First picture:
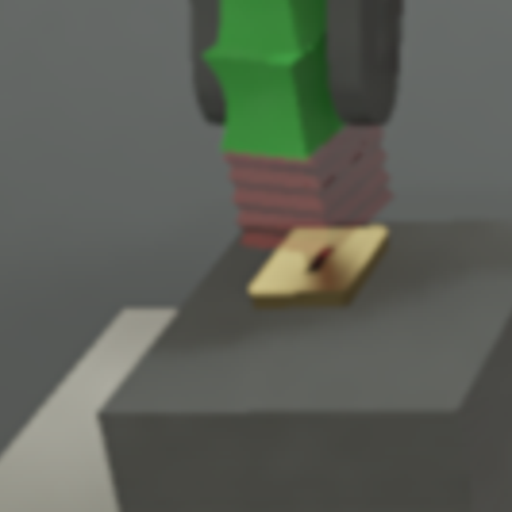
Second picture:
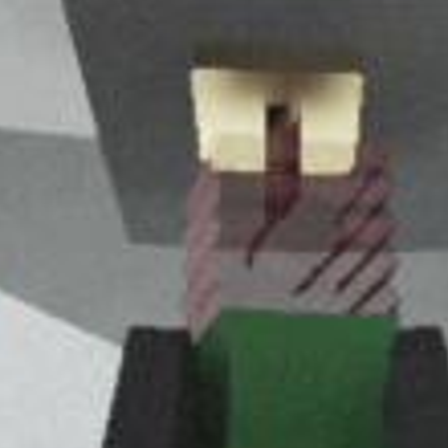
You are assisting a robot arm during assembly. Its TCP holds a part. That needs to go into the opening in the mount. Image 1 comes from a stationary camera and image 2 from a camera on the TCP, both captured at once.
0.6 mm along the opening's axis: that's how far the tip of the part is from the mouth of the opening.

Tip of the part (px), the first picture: [323, 252]
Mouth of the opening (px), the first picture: [319, 259]
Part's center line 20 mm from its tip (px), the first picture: [303, 130]
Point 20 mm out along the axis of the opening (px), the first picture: [296, 134]
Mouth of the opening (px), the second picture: [277, 125]
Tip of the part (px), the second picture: [282, 127]
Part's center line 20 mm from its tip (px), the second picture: [282, 329]
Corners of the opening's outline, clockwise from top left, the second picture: [266, 104], [288, 105], [287, 145], [267, 145]
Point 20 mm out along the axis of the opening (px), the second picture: [269, 322]
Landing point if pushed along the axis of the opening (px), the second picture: [282, 121]
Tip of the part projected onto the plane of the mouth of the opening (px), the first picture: [324, 256]
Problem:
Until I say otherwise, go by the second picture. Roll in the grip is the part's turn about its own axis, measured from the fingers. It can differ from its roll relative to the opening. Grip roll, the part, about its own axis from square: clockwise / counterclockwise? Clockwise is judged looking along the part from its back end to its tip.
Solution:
Clockwise
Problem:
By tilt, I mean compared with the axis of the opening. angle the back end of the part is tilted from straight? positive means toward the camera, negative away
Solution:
-2.6°
